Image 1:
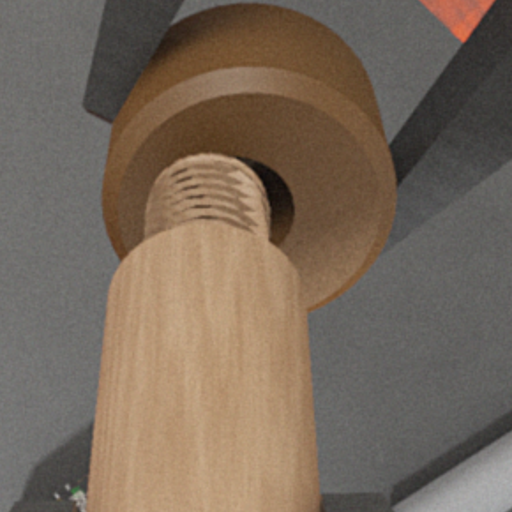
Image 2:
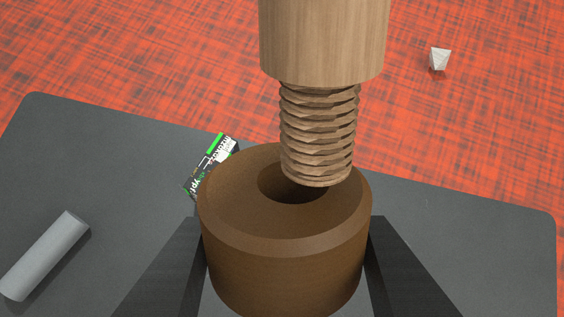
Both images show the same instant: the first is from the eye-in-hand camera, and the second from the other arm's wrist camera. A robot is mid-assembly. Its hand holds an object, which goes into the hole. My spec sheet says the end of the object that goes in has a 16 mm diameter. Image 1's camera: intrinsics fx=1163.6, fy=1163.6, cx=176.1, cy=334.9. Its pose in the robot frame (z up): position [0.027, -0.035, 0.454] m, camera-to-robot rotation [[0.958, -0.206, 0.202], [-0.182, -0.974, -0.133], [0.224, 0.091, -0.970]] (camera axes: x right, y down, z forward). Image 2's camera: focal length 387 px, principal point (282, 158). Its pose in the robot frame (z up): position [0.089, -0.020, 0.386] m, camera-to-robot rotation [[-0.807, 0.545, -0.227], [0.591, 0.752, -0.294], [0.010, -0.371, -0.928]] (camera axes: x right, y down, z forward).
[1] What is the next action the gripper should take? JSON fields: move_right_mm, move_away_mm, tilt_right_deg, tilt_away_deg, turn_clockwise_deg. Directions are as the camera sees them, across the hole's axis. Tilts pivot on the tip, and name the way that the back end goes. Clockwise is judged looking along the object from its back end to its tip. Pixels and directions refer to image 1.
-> {"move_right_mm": 3.2, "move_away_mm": 4.2, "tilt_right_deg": 0, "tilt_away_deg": 0, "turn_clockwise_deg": 0}
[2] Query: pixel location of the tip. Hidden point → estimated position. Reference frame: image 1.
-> (207, 205)
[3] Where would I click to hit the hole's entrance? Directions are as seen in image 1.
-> (231, 212)
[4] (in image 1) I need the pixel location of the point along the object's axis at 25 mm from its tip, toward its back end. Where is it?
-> (206, 315)
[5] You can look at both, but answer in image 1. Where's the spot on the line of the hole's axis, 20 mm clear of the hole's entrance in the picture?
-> (233, 295)
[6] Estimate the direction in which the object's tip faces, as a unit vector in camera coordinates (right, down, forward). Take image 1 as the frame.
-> [0.03, -0.59, 0.81]
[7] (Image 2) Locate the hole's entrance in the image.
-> (293, 180)
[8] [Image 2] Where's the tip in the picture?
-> (315, 166)
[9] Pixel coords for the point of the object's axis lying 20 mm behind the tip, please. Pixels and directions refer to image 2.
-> (319, 81)
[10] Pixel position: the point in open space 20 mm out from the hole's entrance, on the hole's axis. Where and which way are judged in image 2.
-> (293, 102)
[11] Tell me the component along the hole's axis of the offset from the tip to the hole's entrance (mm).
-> 5 mm
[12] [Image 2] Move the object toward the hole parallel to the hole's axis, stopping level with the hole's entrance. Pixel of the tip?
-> (315, 185)
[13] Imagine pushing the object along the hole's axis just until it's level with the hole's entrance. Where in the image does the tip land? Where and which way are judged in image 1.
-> (208, 185)
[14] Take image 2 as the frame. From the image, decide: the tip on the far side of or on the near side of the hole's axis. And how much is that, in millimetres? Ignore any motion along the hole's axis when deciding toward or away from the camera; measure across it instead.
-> Near side, 2 mm
